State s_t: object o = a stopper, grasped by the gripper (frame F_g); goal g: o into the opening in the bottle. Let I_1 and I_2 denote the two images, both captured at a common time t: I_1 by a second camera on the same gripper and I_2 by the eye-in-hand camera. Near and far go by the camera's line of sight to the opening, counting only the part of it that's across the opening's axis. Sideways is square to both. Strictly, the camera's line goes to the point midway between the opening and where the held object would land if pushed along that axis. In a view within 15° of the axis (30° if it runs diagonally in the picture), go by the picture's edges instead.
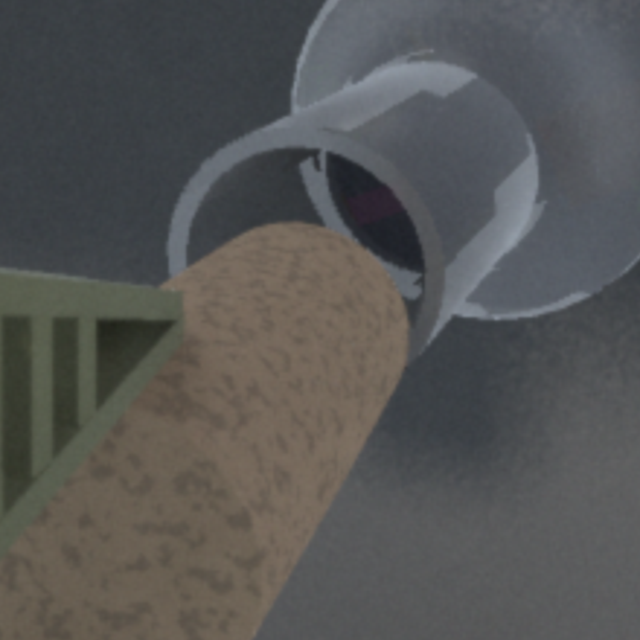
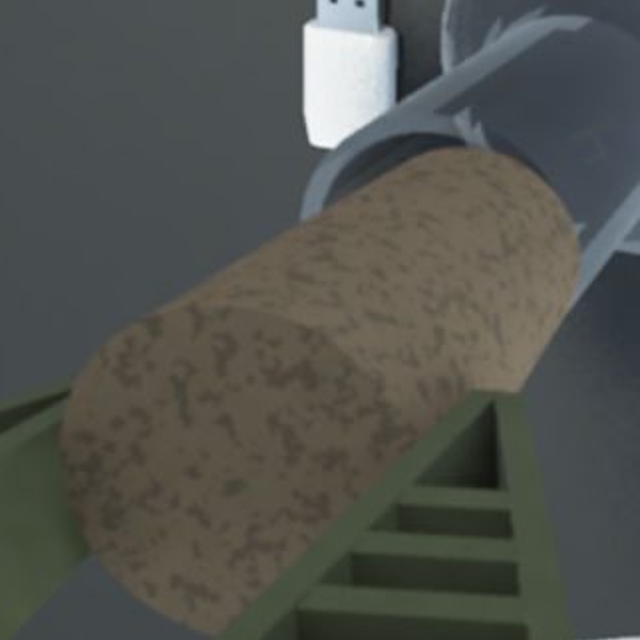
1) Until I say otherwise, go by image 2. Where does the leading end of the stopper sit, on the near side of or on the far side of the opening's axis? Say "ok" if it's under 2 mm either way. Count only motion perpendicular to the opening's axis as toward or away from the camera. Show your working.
Image 2: tip at [470, 254], opening at [436, 249]
Image 1: tip at [300, 329], opening at [305, 268]
Let g be the gap along the axis, d the offset away from image 2's camera, and s the offset downward in image 2
s ≈ 2.6 mm
In image 2 it looks -1.8 mm out along the axis: 0.51 g + 0.86 d - 0.01 s = -1.8
In image 1 it looks 4.3 mm across the axis (down is positive): -1.0 d = 4.3
Solving: g = 3.8 mm, d = -4.3 mm
Answer: Near side

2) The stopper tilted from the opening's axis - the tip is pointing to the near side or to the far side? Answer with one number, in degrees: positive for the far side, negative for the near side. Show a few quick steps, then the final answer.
If it were straight, the stopper would be seen about 30° from end-on
It's seen about 27° from end-on
Its back end leans 30 - 27 = 3° to the near side, so its tip points to the far side
Answer: 3
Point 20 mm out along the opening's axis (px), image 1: [219, 334]
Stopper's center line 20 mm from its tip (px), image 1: [220, 414]
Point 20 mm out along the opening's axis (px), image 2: [344, 334]
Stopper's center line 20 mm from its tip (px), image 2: [386, 336]
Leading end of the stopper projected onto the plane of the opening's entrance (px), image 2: [484, 240]
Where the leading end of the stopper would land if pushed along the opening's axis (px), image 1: [313, 317]
